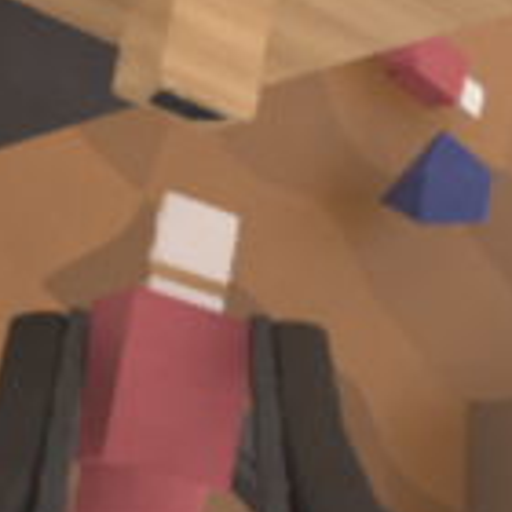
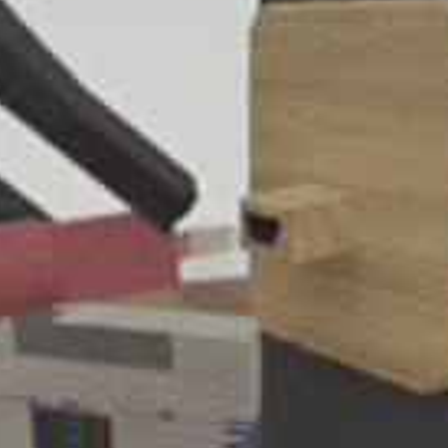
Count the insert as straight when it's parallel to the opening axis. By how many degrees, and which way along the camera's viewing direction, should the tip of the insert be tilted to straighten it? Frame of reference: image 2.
2.3° away from the camera
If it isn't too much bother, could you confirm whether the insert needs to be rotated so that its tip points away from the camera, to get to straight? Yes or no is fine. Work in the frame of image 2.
Yes
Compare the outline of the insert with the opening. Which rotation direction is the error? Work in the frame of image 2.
Counterclockwise
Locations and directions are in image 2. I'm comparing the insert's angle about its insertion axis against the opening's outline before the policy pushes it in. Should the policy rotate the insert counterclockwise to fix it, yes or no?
No.
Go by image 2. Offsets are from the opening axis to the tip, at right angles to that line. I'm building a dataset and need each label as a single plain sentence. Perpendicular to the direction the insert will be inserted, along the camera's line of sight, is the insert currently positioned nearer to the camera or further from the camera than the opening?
It is positioned nearer to the camera.
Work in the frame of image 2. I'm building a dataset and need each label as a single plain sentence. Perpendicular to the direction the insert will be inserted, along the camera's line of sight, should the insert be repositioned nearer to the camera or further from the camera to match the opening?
It should be repositioned further from the camera.
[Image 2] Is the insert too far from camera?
No
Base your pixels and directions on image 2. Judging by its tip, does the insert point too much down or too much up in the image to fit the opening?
down
